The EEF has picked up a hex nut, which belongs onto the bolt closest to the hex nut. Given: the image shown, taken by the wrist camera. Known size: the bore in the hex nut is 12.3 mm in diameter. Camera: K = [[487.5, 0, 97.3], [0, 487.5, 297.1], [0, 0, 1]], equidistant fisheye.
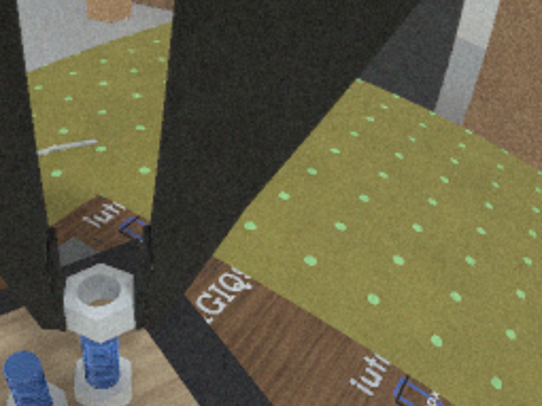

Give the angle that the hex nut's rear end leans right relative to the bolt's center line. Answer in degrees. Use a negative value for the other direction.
-3.0
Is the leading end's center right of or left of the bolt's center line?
Right
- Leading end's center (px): (102, 314)
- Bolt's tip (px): (98, 333)
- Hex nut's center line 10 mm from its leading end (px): (98, 290)
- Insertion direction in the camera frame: [0.06, 0.66, 0.75]
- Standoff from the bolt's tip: 9.3 mm
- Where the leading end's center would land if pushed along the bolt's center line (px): (104, 333)
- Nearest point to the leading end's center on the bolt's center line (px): (96, 314)
